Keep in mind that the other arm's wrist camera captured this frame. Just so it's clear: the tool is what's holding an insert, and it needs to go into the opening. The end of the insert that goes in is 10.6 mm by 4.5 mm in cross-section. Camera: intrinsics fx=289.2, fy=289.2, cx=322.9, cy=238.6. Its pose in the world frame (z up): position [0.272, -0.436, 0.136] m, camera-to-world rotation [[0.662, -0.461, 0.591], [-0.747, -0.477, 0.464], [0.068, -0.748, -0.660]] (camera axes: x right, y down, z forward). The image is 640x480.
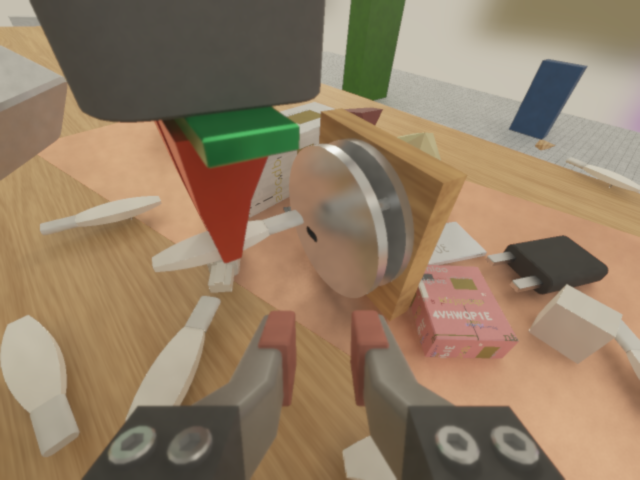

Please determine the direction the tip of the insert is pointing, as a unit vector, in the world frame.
[0.94, -0.34, 0.07]
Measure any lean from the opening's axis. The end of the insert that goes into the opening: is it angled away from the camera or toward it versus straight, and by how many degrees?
Toward the camera, 6°
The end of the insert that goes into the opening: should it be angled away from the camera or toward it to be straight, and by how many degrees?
Away from the camera, 6°
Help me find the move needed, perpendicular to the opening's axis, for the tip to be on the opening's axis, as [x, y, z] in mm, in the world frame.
[-0.1, -0.4, -14.8]
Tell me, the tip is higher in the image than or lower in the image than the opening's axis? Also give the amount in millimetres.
11.0 mm higher
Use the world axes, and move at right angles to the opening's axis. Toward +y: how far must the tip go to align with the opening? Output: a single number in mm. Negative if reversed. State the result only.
-0.4
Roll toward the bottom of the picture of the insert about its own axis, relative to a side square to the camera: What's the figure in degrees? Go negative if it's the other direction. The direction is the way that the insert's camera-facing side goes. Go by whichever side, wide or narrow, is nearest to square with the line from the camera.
35
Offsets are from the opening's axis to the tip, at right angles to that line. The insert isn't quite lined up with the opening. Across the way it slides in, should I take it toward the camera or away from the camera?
away
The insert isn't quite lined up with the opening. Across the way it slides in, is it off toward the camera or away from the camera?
toward
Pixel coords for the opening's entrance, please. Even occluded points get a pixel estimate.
[311, 234]
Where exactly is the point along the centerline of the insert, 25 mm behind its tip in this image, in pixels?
[252, 232]
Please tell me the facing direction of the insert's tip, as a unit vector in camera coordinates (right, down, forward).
[0.88, -0.33, 0.35]
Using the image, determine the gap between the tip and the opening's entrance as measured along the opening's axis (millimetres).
8.0
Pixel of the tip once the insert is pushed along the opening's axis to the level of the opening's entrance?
[312, 212]
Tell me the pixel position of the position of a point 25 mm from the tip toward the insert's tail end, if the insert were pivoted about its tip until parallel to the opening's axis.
[252, 231]
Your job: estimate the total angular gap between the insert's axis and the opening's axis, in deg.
6
